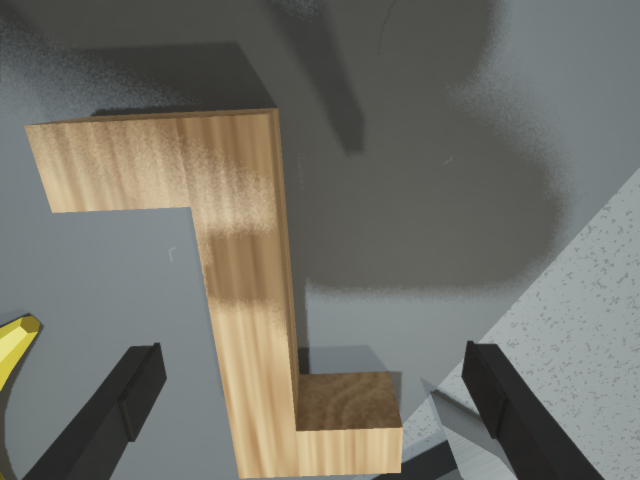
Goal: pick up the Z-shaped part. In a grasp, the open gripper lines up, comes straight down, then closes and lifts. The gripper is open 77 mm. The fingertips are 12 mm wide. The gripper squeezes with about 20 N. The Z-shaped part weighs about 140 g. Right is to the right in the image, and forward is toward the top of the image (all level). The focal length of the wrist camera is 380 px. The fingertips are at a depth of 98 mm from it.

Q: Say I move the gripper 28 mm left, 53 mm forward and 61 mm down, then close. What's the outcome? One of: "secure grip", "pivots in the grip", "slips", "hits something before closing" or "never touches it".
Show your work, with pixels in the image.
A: Open fingertips: [126, 123] and [344, 122]
Their height above the table: 14 mm
Way in: a finger hits the Z-shaped part at [94, 148].
Answer: hits something before closing
